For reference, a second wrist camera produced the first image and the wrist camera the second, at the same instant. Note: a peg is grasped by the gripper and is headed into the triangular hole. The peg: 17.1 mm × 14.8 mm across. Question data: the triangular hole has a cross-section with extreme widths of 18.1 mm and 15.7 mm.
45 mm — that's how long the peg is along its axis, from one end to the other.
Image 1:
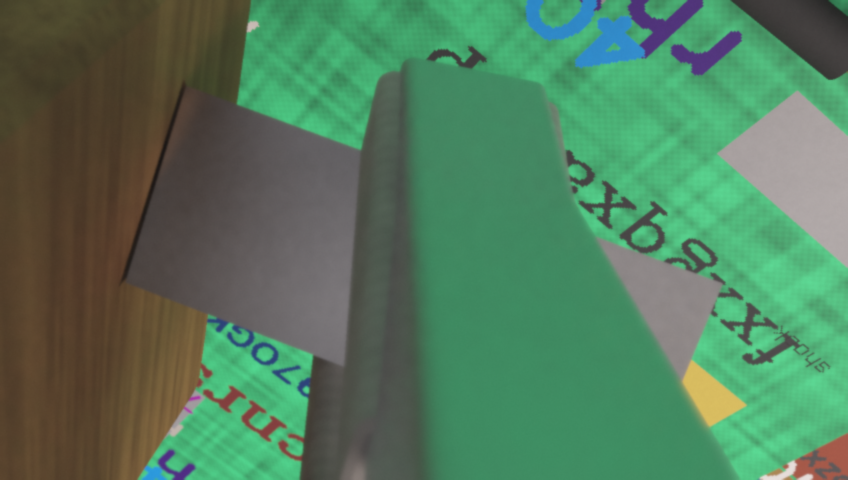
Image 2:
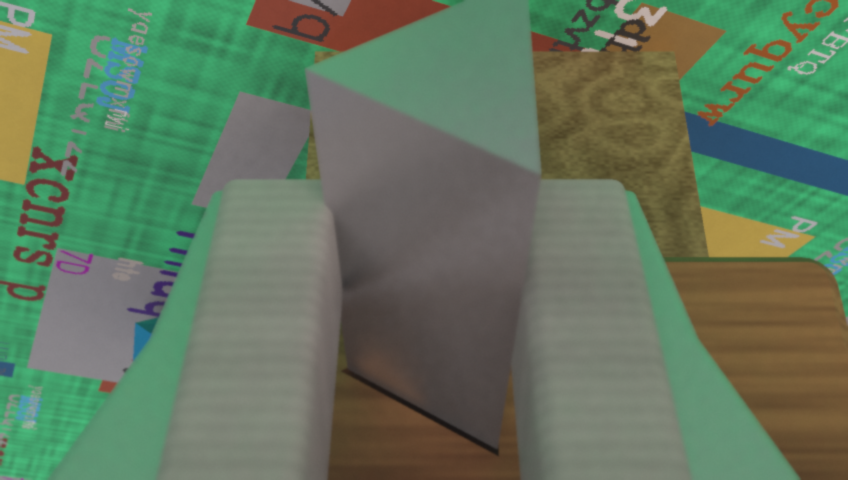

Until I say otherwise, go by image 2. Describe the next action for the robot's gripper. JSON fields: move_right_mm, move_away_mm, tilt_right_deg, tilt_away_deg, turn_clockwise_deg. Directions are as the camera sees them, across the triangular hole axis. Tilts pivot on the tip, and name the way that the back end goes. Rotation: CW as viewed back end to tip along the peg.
{"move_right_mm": -0.1, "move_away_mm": -0.2, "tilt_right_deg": 0, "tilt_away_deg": 0, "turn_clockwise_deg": 0}
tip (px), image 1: (176, 180)
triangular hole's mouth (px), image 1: (174, 179)
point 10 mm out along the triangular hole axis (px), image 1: (281, 220)
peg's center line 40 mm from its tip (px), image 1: (618, 346)
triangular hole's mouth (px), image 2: (443, 371)
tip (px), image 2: (445, 368)
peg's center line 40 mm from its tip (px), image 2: (455, 116)
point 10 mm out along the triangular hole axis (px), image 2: (445, 325)
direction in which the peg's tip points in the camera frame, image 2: [0.00, 0.54, 0.84]
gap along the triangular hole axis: 0 mm
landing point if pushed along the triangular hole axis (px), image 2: (445, 369)
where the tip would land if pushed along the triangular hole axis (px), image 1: (174, 180)
